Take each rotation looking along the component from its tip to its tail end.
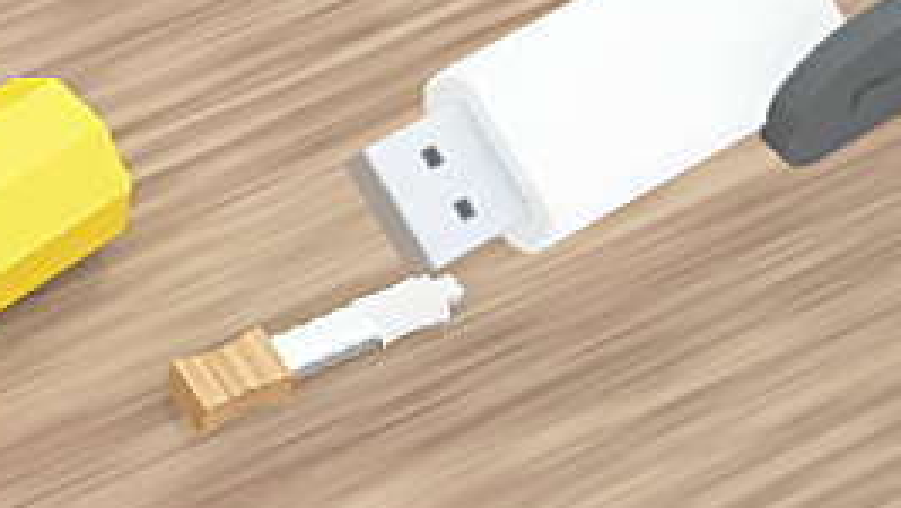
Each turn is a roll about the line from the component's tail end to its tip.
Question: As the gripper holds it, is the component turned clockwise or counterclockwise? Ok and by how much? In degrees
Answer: Clockwise, 25°
